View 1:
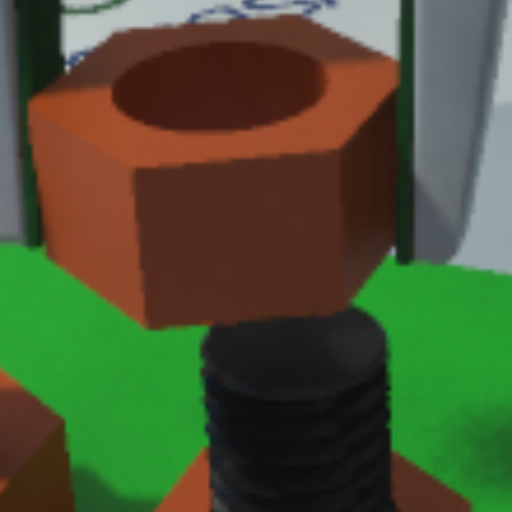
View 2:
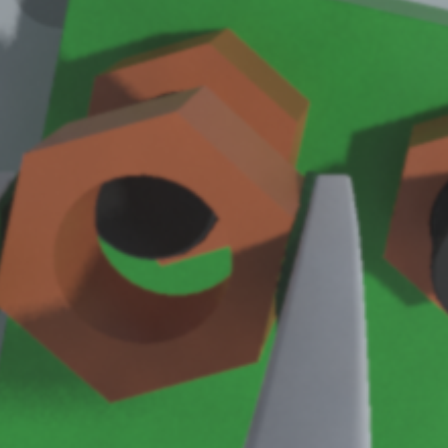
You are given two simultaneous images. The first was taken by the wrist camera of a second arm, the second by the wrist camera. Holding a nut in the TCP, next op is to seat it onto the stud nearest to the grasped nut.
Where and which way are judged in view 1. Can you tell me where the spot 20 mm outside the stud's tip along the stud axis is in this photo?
[282, 115]
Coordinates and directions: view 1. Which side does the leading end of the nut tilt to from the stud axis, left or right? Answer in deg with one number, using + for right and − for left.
0.0
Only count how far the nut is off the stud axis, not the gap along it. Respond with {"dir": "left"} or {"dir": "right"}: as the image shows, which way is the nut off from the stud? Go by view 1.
{"dir": "left"}
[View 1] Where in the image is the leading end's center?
[230, 242]
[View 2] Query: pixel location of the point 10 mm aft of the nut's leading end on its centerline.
[151, 248]
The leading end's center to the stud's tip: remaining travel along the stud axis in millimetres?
8.8 mm
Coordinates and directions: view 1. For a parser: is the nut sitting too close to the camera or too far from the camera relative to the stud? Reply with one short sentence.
It is too far from the camera.
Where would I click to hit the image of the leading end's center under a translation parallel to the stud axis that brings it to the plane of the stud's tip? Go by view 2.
[192, 195]
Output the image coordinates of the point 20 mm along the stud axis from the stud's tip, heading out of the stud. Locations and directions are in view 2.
[99, 252]
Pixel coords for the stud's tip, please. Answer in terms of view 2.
[149, 195]
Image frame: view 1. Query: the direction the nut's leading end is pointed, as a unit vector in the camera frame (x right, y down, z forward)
[0.07, 0.85, 0.52]
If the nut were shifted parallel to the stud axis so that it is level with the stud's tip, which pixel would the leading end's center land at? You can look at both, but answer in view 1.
[236, 336]
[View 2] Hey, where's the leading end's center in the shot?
[174, 218]
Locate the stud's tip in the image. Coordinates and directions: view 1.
[293, 339]
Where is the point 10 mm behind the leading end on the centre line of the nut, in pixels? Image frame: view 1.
[222, 128]
